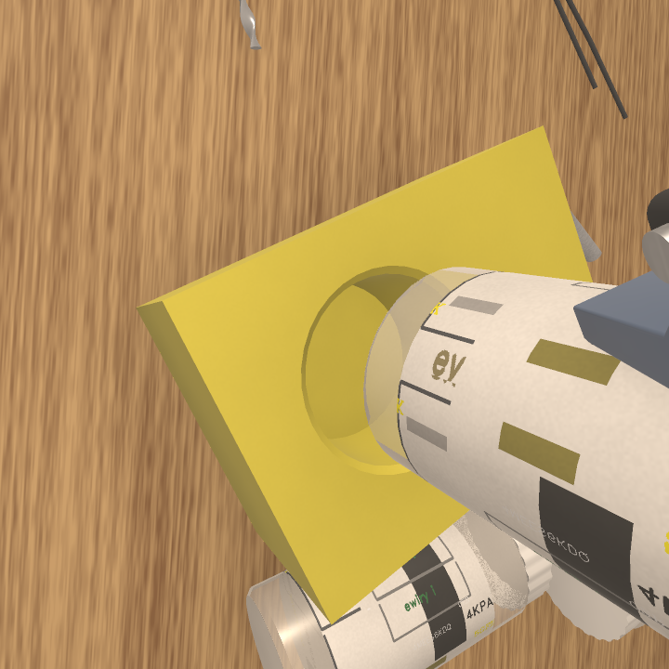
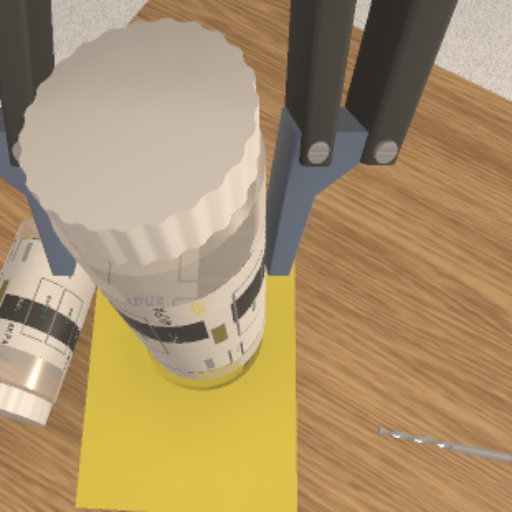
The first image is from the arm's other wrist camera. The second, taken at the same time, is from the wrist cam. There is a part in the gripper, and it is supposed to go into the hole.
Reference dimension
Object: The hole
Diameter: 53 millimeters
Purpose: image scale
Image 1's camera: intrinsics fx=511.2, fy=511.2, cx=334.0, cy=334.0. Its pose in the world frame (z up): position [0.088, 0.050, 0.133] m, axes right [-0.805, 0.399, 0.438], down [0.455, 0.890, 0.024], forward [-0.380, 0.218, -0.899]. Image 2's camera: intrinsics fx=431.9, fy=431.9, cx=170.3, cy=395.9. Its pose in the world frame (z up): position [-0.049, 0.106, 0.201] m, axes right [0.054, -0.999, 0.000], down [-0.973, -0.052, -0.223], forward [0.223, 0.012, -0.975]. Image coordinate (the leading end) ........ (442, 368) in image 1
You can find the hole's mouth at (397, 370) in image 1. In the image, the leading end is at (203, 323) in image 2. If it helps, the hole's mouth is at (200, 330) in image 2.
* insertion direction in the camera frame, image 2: [0.00, 0.22, 0.97]
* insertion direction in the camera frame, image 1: [-0.44, -0.02, 0.90]
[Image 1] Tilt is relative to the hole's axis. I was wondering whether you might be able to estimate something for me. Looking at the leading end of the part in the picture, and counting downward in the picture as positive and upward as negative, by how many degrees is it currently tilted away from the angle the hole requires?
-9.1°
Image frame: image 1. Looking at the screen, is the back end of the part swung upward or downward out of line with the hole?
downward
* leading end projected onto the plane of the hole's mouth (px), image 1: (406, 363)
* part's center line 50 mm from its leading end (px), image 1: (653, 445)
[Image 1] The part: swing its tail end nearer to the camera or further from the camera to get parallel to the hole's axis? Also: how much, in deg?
nearer, 7.6°
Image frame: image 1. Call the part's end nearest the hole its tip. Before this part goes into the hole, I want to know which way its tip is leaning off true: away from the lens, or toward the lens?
Toward the lens
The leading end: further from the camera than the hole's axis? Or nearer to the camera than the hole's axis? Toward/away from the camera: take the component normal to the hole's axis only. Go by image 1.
further
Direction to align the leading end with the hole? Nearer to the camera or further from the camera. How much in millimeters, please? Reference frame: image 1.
nearer, 2.5 mm
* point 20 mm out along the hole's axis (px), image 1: (444, 377)
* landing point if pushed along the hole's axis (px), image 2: (201, 337)
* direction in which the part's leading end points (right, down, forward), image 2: [0.21, 0.22, 0.95]
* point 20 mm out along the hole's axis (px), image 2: (204, 312)
